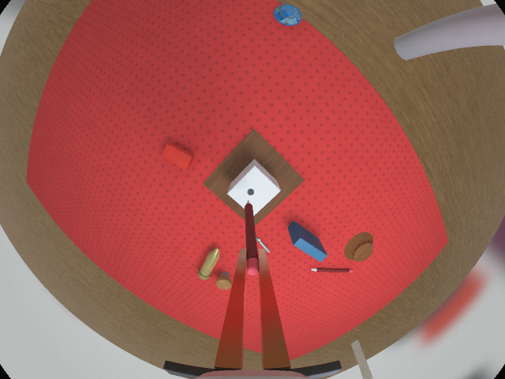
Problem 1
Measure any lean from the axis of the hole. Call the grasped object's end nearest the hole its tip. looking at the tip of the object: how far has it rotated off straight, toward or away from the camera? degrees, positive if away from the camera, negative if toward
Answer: -5°
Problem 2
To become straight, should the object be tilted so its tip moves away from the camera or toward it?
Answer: It should be tilted so its tip moves away from the camera.
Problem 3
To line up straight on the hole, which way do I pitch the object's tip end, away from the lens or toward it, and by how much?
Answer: Away from the lens, 5°
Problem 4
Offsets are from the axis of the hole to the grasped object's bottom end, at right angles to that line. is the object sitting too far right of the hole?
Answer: no
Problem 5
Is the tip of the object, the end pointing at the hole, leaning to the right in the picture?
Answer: No
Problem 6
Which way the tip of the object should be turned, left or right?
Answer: It should be turned to the right.
